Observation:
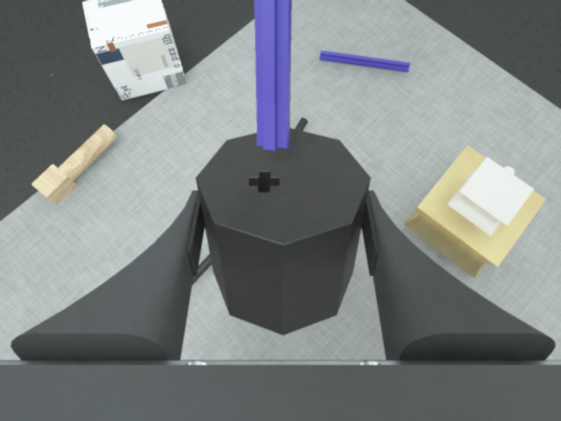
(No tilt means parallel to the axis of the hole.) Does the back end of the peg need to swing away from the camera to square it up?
No
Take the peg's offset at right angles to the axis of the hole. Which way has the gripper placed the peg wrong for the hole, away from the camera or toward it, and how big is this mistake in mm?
Away from the camera, 3.1 mm.
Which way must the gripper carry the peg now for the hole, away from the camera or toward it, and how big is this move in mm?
Toward the camera, 3.1 mm.
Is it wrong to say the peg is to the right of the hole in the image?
No
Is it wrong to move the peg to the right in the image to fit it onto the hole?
Yes
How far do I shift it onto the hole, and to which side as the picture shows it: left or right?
2.8 mm to the left
